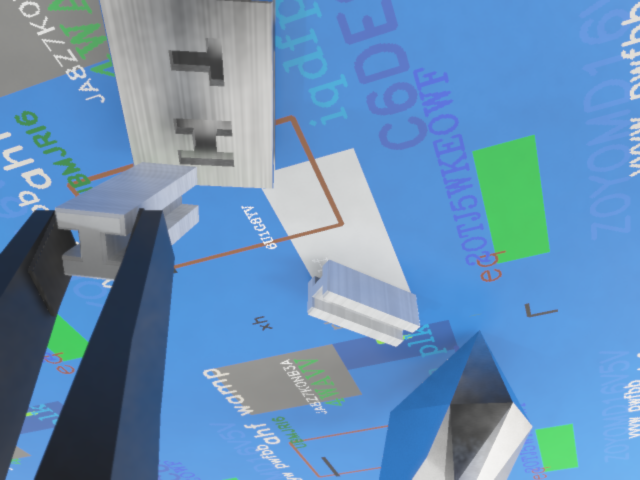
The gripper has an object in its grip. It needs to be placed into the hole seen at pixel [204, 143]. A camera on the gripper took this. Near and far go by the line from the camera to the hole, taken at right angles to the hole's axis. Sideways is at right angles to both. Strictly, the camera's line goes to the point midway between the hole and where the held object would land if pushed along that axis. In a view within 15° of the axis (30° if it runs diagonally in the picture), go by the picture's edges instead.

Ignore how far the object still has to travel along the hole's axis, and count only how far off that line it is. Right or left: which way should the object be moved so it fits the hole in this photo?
right
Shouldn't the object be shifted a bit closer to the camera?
Yes
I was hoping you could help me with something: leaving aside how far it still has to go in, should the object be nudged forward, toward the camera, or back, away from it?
forward
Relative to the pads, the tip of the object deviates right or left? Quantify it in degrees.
right, 10°
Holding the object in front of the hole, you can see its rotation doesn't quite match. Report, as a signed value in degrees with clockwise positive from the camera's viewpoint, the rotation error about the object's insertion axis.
-3 degrees
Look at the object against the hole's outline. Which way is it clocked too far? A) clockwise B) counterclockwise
B
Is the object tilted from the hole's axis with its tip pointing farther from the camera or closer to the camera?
farther
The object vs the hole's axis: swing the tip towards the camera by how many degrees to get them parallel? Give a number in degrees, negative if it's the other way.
19
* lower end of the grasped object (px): (172, 191)
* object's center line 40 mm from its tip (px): (105, 237)
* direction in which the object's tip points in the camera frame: [0.17, -0.36, 0.92]
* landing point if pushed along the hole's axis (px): (180, 158)
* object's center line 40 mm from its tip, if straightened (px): (144, 291)
